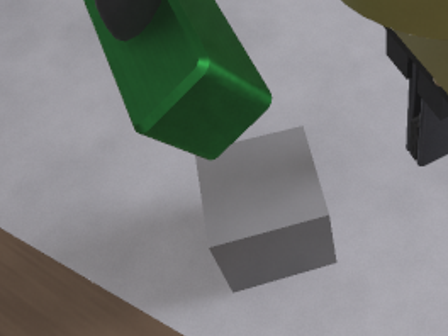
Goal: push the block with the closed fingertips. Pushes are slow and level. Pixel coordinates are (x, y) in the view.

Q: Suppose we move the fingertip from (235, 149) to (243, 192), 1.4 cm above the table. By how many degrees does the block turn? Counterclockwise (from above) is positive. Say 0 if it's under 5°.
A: 14
